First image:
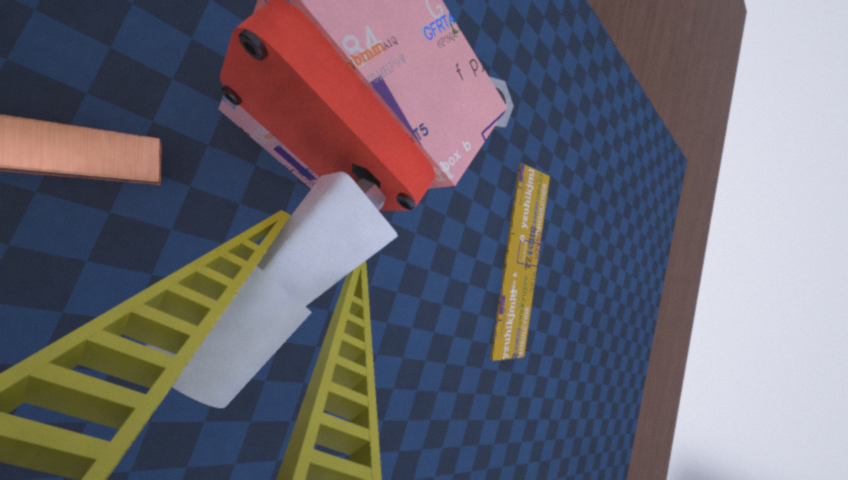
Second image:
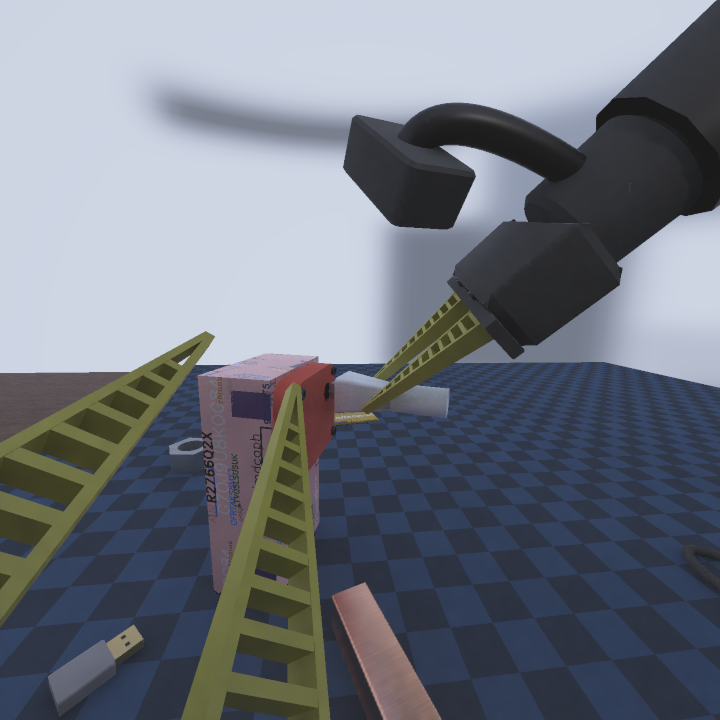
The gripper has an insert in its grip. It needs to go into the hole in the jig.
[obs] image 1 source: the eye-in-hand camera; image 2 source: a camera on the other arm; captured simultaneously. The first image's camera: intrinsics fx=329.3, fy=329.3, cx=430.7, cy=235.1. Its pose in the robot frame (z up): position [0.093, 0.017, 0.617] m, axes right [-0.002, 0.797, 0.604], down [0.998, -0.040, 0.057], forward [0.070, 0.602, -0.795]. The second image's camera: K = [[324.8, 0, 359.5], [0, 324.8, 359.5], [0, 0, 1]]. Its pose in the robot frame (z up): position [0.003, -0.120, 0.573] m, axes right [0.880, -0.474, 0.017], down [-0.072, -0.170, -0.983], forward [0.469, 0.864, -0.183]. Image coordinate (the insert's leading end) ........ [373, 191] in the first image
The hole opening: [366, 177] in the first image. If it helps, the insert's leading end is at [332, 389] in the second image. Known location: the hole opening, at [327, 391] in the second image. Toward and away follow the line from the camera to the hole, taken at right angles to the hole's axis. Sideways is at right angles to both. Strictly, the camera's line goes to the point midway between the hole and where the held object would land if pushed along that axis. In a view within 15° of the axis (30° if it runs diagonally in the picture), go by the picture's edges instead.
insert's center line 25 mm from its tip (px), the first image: [321, 243]
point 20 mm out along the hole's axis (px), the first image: [329, 223]
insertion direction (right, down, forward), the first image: [0.51, -0.79, 0.33]
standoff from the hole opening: 1.8 mm
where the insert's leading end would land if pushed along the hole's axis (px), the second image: [329, 389]
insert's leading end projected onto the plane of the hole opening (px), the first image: [376, 187]
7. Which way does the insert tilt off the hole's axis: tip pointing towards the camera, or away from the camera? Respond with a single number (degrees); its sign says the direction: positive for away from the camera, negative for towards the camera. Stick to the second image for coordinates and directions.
7
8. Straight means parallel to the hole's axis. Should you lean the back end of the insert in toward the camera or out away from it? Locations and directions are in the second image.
away
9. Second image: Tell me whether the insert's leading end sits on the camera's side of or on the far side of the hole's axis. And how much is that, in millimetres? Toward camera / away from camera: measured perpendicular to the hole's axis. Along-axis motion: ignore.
5.0 mm to the far side
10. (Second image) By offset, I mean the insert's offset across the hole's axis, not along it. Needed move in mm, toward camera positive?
5.0 mm
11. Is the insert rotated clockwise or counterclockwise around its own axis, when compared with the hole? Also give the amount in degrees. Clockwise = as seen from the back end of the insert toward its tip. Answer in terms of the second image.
1 degree clockwise
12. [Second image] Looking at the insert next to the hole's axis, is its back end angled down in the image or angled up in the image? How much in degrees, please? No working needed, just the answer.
2 degrees down
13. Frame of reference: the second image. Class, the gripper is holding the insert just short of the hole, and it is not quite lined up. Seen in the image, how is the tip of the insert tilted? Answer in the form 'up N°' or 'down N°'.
up 2°
